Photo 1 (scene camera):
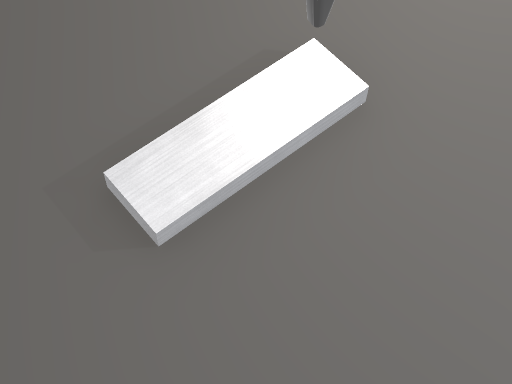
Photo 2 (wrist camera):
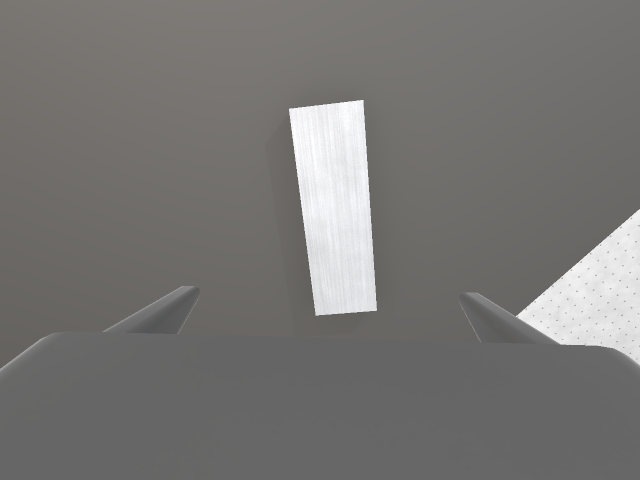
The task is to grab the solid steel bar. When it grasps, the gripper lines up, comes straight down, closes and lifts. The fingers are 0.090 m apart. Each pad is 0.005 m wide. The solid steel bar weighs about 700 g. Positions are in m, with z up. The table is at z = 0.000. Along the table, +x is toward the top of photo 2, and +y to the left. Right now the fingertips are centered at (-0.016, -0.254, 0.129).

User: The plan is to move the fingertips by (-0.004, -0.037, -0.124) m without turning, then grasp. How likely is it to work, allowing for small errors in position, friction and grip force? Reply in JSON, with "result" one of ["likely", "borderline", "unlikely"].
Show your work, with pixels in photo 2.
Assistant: Open fingertips: (318, 214) and (450, 216)
Their height above the table: 0.005 m
Way in: a finger hits the solid steel bar at (317, 215).
Answer: {"result": "unlikely"}
